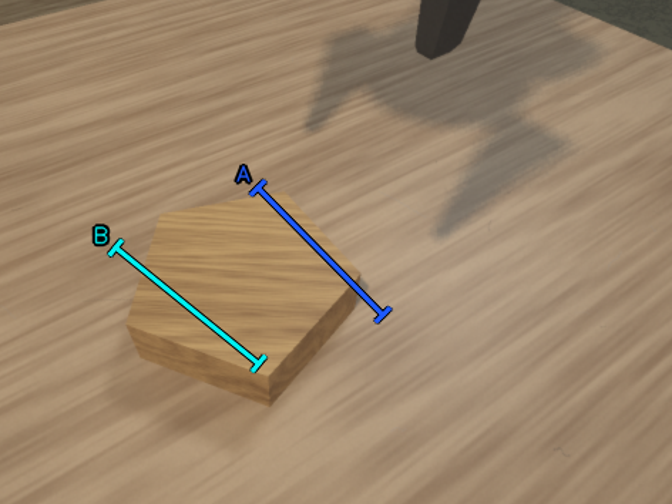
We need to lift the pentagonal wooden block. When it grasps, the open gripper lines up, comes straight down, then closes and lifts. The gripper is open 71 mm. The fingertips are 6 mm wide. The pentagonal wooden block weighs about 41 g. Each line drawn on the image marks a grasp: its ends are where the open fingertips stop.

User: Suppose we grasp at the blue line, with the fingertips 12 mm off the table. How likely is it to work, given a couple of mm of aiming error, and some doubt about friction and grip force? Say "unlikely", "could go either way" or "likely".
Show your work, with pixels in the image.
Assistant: Open fingertips: (257, 187) and (382, 314)
Way in: clear.
The fingers overlap it by 8 mm from their tips.
Width at the pads: 47 mm
Once gripped, the pads press on it about 20° from head-on.
Weight: about 41 g
Center of mass: (242, 286), 30 mm horizontally from the middle of where it's gripped
The pads can hold that.
Answer: likely
